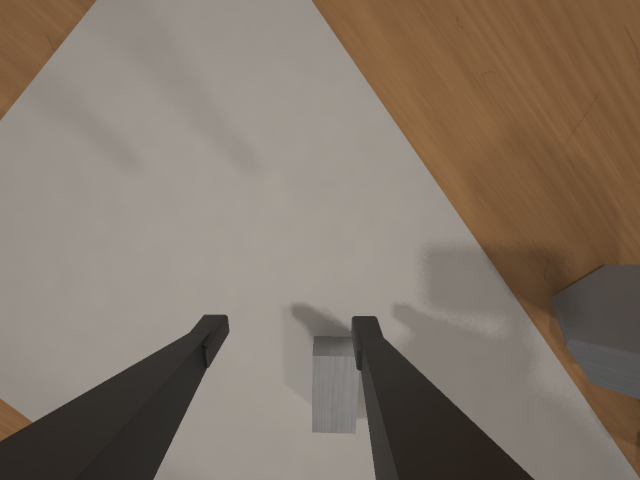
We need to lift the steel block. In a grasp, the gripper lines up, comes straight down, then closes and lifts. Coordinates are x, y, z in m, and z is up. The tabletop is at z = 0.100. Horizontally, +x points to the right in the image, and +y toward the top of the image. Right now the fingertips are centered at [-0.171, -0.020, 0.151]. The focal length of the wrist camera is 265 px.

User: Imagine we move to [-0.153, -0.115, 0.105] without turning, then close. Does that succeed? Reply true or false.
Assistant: true
